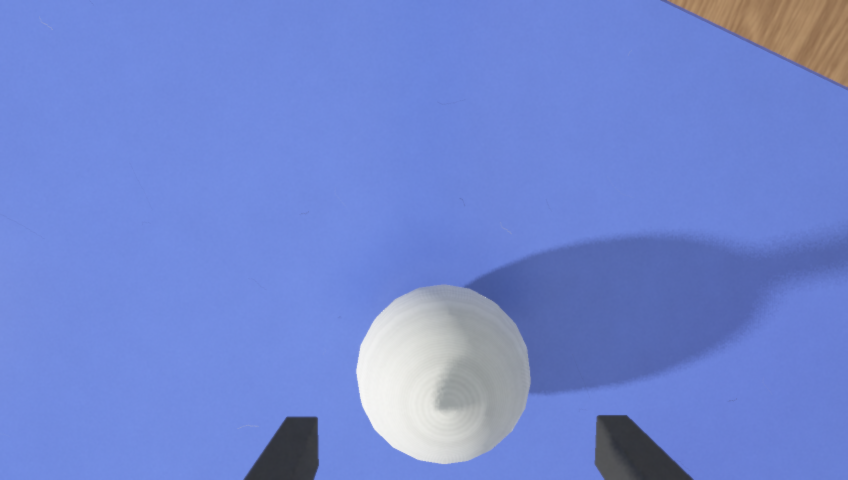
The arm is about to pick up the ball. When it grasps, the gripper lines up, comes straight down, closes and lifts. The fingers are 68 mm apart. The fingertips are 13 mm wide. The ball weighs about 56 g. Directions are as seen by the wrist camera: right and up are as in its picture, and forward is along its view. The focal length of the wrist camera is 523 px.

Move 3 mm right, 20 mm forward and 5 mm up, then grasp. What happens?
It slips out of the fingers as they lift.

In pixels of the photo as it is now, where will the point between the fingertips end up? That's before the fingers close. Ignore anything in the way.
(462, 395)

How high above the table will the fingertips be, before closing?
53 mm
